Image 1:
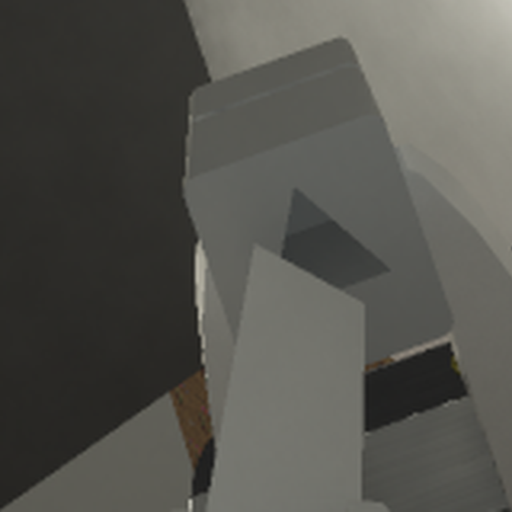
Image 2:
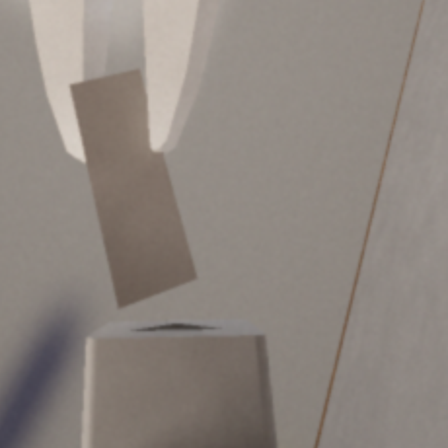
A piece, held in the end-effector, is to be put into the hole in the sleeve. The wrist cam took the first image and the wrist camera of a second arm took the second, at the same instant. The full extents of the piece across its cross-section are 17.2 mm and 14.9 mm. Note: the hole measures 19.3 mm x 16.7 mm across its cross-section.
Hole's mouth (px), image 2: (176, 327)
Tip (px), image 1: (294, 298)
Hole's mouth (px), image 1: (318, 257)

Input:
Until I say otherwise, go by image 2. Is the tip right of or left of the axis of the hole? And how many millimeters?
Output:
Left, 4.6 mm
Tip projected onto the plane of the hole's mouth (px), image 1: (290, 268)
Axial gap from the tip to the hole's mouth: 6.5 mm
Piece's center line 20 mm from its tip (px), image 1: (276, 447)
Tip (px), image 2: (153, 290)
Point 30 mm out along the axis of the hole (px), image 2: (171, 172)
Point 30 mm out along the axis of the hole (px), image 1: (351, 427)

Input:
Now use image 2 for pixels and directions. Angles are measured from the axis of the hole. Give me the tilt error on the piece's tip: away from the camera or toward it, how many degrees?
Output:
Away from the camera, 8°
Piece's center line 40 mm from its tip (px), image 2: (108, 105)
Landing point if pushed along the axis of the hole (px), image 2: (154, 328)

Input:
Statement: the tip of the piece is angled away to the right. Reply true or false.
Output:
true

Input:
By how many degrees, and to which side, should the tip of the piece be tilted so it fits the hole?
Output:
15° to the left

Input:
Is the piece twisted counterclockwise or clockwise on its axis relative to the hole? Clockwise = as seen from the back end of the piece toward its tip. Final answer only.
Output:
Counterclockwise

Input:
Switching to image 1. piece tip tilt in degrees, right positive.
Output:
13
